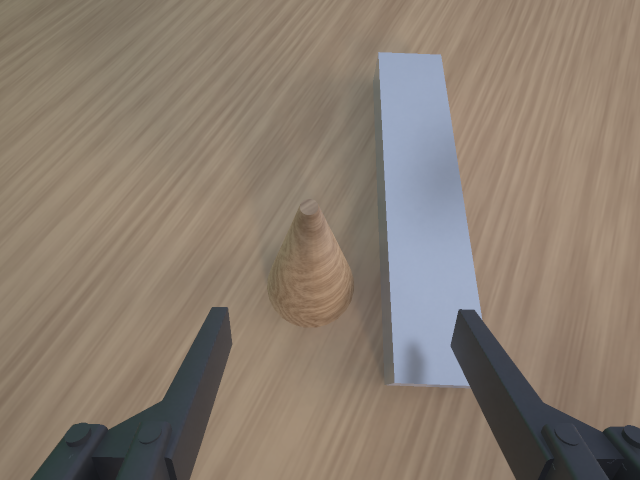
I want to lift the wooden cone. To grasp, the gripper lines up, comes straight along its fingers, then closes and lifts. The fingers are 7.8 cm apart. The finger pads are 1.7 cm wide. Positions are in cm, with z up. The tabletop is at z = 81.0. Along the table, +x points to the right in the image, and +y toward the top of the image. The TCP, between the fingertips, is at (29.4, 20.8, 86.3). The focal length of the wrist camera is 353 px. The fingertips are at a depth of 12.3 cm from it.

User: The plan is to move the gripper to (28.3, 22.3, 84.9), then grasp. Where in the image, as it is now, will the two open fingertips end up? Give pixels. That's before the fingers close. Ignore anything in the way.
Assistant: (216, 295) and (410, 297)

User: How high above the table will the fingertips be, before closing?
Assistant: 3.9 cm

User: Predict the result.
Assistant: The fingers miss it, and close on air.
